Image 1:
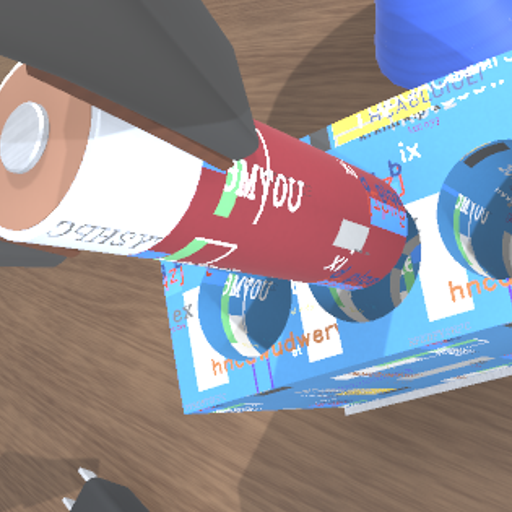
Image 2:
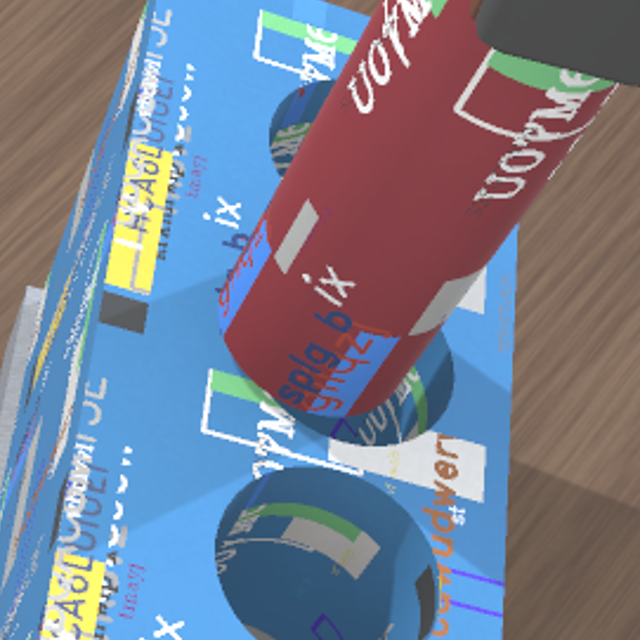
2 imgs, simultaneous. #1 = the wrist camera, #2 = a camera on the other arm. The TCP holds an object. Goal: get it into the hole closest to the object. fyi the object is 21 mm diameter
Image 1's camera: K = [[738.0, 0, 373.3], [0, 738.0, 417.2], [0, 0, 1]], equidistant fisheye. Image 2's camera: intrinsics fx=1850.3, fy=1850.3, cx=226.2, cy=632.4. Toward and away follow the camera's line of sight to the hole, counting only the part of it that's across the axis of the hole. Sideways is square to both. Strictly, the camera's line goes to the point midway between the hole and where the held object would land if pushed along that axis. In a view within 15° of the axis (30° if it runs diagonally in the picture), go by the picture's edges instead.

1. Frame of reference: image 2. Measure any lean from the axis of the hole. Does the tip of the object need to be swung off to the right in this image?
Yes.
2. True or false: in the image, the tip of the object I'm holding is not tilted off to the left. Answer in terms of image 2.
False
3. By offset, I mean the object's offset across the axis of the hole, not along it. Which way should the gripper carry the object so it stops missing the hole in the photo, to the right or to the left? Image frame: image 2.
It should carry it to the right.
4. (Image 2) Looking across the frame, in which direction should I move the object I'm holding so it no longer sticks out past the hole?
To the right.
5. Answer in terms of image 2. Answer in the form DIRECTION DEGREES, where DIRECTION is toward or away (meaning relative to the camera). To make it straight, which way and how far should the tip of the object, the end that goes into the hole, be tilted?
away 3
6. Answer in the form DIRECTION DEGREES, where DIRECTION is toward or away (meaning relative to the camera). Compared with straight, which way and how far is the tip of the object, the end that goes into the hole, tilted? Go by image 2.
toward 3
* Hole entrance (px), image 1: (360,256)
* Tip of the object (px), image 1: (353,231)
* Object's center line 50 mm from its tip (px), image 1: (159,173)
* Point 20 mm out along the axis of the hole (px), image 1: (295,236)
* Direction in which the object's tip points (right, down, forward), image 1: [0.44, -0.07, 0.89]
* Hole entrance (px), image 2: (350,350)
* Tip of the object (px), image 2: (311,334)
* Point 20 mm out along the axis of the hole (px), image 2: (424,230)
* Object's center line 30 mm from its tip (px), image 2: (436,138)
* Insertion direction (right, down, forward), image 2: [-0.30, 0.45, 0.84]
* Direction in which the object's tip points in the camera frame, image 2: [-0.34, 0.46, 0.82]
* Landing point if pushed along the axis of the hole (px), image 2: (309,338)
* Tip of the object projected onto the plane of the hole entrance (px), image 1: (355,232)
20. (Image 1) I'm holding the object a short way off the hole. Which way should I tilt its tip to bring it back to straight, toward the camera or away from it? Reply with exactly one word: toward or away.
toward
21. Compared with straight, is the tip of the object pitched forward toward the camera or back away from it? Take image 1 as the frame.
The tip is pitched back away from the camera.
